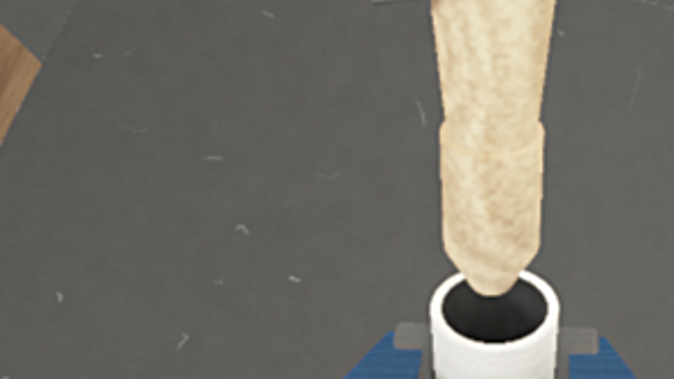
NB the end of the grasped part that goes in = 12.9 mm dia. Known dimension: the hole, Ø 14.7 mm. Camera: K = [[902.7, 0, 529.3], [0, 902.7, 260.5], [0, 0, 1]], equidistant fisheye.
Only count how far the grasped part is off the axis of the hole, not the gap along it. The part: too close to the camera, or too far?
Too far
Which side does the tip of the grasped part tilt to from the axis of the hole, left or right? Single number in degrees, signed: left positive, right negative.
0.0
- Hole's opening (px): (494, 306)
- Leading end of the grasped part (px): (491, 281)
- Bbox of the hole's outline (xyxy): [442, 273, 546, 343]
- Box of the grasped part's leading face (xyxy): [471, 269, 511, 295]
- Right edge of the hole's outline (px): (546, 306)
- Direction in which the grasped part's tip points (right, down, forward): [-0.03, 0.78, 0.63]
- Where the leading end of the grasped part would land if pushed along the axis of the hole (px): (491, 293)
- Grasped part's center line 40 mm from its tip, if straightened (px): (492, 19)
